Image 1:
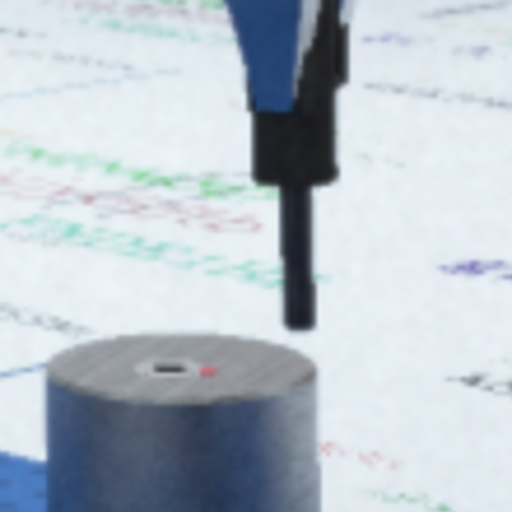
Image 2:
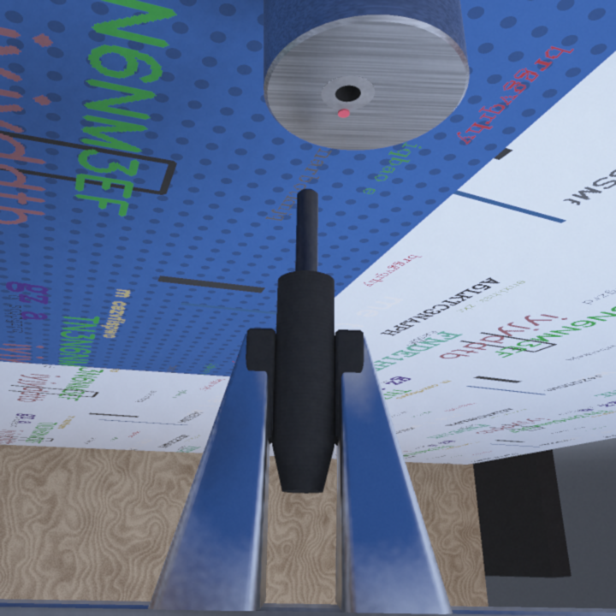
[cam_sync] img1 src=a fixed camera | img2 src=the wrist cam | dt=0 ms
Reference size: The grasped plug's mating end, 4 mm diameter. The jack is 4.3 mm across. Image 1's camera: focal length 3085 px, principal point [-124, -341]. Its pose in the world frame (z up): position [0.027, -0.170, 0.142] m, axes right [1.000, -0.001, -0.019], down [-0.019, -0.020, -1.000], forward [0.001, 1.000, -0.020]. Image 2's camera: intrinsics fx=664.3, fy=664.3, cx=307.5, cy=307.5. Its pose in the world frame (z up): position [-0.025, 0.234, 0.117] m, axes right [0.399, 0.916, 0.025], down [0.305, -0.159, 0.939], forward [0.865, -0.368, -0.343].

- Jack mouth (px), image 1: [169, 369]
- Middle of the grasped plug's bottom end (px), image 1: [299, 330]
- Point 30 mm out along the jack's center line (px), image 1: [165, 124]
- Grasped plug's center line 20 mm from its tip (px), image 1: [295, 162]
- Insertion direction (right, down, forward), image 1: [0.02, 1.00, 0.02]
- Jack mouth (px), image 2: [348, 93]
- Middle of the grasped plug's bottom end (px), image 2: [307, 192]
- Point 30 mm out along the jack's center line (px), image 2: [357, 260]
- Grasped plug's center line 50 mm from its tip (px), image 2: [303, 466]
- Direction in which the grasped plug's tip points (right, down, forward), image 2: [0.02, -0.94, 0.34]
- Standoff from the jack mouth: 8 mm
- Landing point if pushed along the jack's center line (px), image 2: [306, 156]
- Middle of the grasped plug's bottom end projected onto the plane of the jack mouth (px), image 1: [300, 395]
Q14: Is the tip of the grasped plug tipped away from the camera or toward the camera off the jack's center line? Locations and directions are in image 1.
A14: Away
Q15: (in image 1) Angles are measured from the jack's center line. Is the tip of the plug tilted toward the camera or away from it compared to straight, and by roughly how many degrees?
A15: Away from the camera, 2°
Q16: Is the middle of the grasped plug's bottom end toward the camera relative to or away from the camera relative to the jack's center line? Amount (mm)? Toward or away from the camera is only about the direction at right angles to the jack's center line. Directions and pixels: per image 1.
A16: Toward, 12 mm
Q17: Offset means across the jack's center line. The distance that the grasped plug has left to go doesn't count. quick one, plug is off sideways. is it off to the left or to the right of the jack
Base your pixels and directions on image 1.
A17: to the right
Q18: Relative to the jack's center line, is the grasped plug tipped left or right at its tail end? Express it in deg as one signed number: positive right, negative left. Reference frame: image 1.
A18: -1
